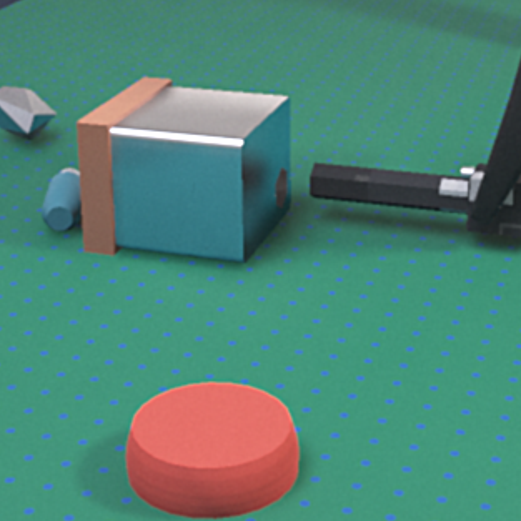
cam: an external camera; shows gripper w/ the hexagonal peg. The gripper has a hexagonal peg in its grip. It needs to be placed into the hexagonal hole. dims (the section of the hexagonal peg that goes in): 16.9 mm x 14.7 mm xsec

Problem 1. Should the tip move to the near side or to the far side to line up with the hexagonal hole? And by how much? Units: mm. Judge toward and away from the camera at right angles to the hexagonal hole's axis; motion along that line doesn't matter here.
Unclear from this view: somewhere between 11 mm to the near side and 1 mm to the far side. I'd look again from closer, or from another side.
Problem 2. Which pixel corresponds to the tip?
(314, 180)
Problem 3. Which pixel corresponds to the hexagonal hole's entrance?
(281, 187)
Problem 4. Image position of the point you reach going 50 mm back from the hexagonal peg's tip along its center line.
(423, 191)
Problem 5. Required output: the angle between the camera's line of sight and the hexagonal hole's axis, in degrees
74°
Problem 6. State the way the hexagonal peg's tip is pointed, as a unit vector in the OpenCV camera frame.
[-0.94, -0.08, 0.32]
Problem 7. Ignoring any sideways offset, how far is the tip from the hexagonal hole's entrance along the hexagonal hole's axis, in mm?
13 mm
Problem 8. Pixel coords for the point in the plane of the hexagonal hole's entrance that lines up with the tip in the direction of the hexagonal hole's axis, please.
(287, 177)
